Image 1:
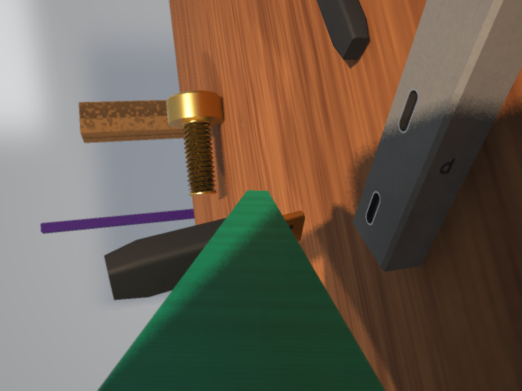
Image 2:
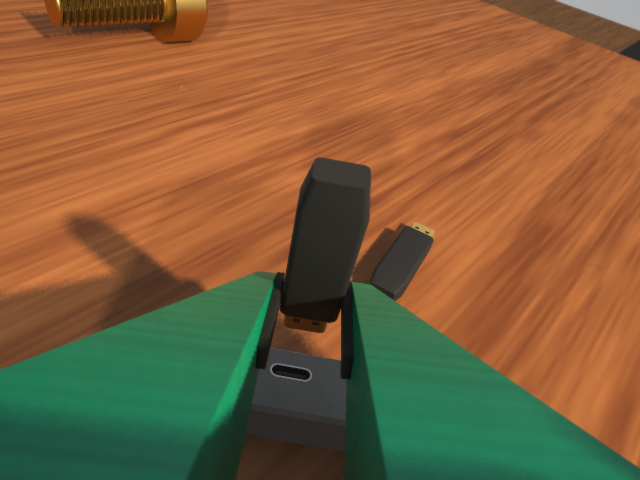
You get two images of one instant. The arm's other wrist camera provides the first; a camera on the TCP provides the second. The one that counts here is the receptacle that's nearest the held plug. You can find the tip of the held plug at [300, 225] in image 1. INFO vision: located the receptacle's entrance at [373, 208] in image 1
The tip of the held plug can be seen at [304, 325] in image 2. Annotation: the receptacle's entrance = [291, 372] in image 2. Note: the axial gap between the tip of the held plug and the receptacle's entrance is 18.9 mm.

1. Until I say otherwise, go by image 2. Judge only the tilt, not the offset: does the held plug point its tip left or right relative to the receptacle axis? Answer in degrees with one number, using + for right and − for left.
+0.8
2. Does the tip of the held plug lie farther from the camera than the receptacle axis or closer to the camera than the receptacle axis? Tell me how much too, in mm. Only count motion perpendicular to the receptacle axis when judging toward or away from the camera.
closer, 3 mm
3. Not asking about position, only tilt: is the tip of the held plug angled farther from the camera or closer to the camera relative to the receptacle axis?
farther
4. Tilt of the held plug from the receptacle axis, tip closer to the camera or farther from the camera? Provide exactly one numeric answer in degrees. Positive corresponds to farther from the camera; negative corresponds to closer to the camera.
+9.4
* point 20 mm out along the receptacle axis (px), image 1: [291, 217]
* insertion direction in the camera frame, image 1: [0.96, -0.08, 0.27]
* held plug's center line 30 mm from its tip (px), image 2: [330, 219]
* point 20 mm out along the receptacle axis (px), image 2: [307, 311]
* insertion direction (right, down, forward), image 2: [-0.19, 0.76, 0.62]
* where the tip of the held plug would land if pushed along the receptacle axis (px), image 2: [289, 383]
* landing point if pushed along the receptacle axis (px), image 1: [378, 217]
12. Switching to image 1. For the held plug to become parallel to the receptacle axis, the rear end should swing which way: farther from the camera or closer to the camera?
farther
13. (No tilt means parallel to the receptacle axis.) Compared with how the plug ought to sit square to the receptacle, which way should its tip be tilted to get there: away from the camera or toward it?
Toward it
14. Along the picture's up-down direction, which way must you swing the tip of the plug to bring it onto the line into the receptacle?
Downward
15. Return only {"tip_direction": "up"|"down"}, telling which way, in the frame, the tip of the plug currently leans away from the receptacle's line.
{"tip_direction": "up"}
